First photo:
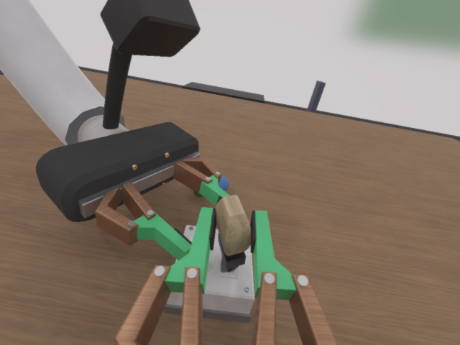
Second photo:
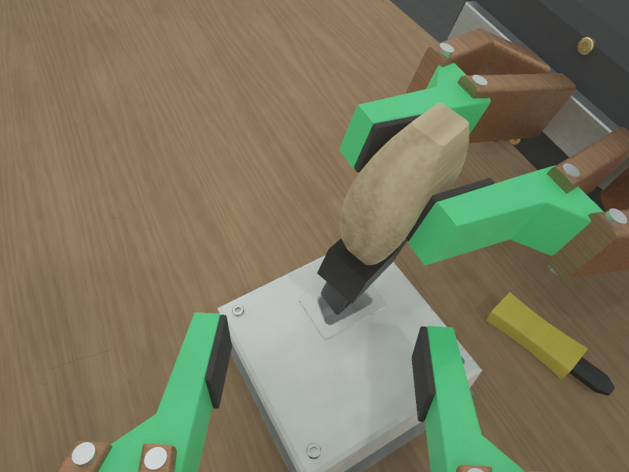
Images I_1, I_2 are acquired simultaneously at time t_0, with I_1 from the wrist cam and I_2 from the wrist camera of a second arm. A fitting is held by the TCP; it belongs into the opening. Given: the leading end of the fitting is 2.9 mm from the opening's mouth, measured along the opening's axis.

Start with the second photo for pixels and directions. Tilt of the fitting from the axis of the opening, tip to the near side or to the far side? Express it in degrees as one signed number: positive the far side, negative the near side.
-2.2
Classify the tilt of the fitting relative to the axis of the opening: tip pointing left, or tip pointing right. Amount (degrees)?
left, 15.7 deg
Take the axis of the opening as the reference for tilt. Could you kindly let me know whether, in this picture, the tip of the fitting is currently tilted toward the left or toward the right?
The tip is tilted toward the left.
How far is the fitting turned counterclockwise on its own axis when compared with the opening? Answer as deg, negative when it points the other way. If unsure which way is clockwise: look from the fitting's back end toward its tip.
20.0
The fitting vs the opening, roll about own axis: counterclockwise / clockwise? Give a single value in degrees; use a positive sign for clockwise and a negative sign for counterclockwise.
-20.0
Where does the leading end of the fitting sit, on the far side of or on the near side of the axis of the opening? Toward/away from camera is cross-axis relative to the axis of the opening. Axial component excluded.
far side
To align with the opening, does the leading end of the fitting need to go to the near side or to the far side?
near side
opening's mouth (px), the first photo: (228, 262)
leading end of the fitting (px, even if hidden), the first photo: (230, 261)
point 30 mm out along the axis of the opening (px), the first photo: (234, 235)
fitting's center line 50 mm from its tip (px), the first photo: (232, 226)
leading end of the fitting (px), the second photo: (341, 292)
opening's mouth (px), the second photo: (342, 301)
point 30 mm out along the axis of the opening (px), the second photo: (345, 248)
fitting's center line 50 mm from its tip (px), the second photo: (401, 191)
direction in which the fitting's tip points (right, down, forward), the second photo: [-0.25, 0.59, 0.77]
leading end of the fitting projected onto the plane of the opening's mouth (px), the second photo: (341, 296)
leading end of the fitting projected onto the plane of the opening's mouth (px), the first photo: (230, 263)
